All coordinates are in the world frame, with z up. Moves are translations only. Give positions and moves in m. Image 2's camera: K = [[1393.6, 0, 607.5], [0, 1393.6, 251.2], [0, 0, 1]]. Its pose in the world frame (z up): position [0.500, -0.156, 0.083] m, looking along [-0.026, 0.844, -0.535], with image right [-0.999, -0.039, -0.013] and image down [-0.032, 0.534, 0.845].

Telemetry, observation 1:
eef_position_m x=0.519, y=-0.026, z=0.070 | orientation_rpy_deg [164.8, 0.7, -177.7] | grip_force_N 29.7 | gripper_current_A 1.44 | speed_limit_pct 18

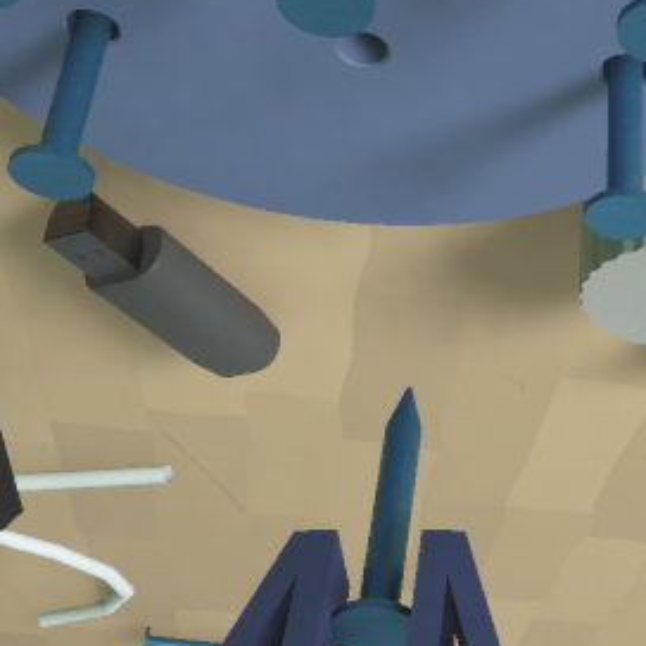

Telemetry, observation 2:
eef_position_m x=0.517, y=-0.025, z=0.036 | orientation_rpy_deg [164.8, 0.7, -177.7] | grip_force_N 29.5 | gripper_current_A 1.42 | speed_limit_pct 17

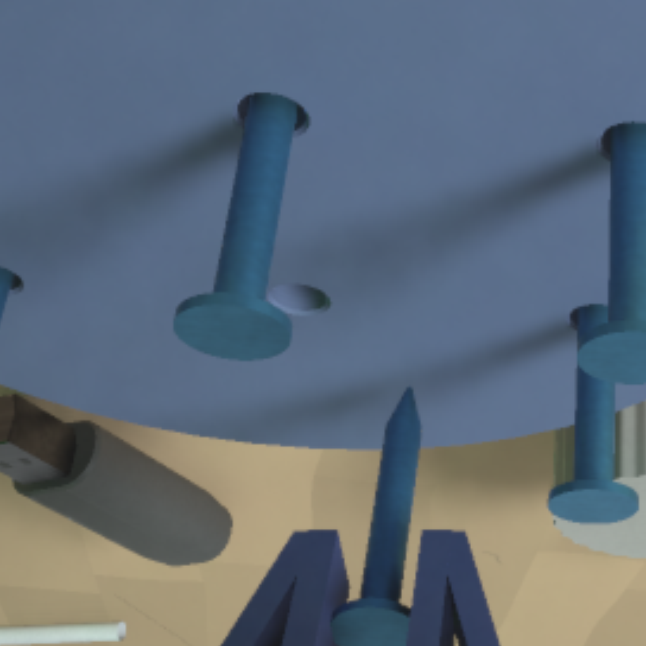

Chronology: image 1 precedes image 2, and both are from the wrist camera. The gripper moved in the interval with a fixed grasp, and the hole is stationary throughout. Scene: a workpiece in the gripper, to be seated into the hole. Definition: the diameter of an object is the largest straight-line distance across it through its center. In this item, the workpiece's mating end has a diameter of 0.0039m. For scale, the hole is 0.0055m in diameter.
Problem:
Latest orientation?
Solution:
[164.8, 0.7, -177.7]
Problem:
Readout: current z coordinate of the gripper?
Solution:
0.036
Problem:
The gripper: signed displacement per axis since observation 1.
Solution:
x=-0.002, y=0.001, z=-0.034
